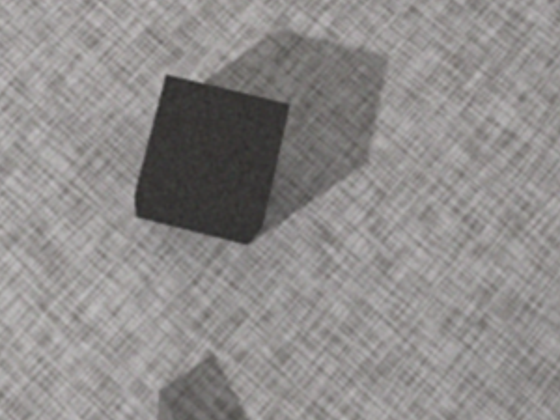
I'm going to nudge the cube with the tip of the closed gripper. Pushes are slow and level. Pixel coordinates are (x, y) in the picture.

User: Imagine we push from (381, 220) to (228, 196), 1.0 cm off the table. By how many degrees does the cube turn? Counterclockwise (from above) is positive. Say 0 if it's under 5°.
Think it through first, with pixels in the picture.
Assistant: In the picture, it goes mostly left.
The center of mass is at (208, 163). Projected to the push's height, it's at (206, 171).
The push's line passes below the center of mass.
Pushing left, below the center of mass, turns it clockwise.
Answer: -22
